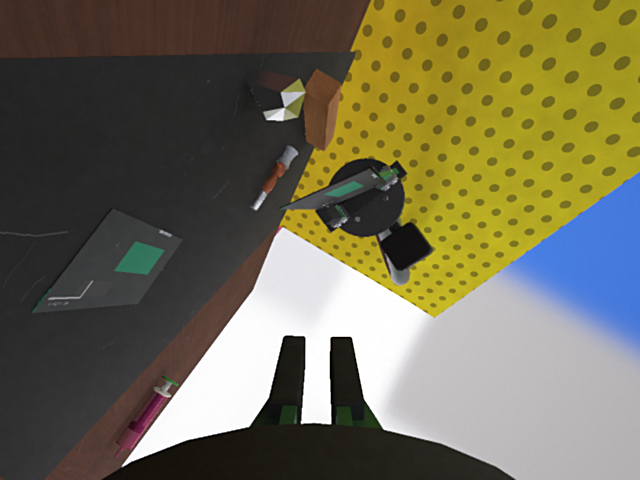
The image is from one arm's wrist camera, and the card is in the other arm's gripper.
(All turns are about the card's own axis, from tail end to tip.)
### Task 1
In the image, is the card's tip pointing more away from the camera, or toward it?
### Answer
Toward
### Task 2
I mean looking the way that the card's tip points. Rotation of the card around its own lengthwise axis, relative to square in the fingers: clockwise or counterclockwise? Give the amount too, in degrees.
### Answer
Counterclockwise, 16°
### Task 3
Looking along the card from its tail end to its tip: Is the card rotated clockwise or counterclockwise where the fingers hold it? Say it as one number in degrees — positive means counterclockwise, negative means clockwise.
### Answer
16
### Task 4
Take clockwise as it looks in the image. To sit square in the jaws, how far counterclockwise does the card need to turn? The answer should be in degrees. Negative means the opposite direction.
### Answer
16
